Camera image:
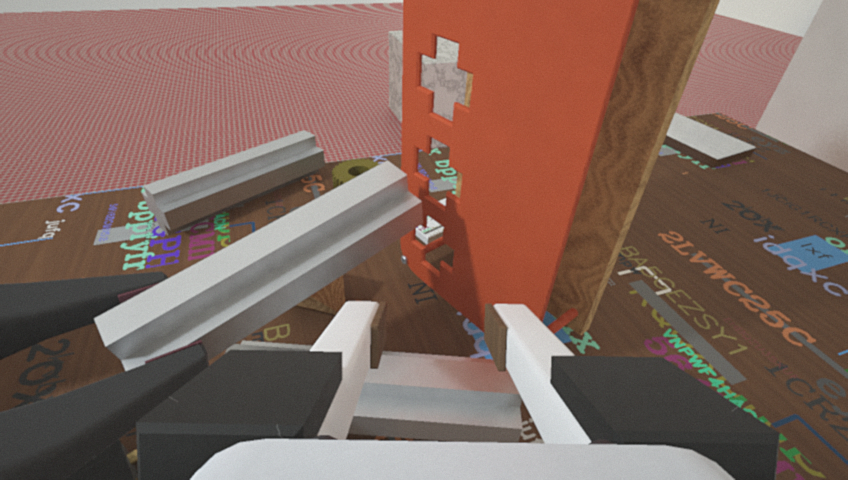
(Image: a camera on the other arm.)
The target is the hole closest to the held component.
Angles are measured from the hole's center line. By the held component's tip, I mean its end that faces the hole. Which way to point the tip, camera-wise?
Away from the camera.
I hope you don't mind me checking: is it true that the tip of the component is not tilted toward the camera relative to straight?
No
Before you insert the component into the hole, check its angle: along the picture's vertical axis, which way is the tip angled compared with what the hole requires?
Up
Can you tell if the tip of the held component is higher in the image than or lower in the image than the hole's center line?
lower
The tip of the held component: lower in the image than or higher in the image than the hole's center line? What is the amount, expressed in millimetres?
lower, 2.9 mm
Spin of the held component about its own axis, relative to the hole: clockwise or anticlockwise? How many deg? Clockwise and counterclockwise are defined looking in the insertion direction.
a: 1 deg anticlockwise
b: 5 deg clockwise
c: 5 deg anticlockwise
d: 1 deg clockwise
b
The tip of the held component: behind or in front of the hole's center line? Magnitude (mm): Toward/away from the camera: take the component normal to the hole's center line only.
behind, 5.1 mm
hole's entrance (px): (436, 173)
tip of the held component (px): (399, 194)
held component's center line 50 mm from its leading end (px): (305, 250)
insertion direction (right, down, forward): [0.77, -0.37, 0.53]
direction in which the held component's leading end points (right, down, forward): [0.76, -0.50, 0.42]
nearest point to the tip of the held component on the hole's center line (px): (403, 186)
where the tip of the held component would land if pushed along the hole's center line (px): (432, 181)
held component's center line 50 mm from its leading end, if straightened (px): (300, 234)
